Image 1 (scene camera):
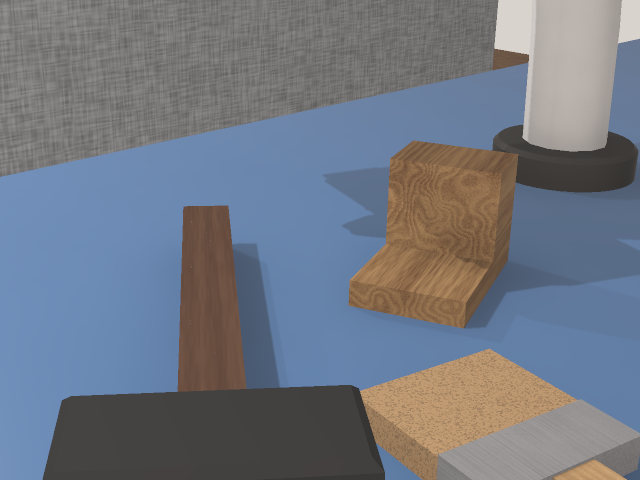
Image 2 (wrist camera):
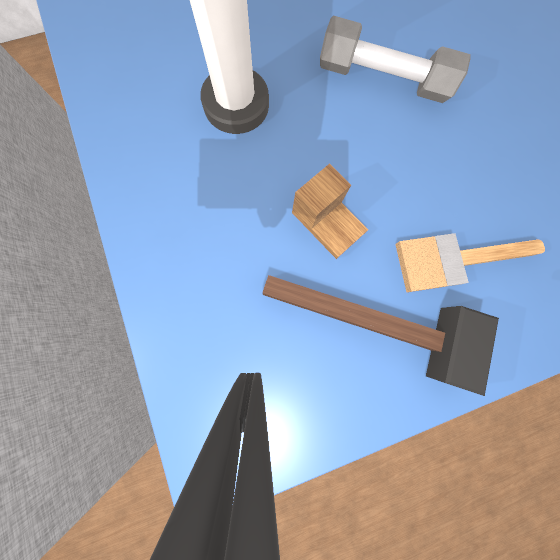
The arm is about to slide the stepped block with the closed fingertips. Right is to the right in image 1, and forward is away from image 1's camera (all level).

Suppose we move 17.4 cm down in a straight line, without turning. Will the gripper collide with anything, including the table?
No
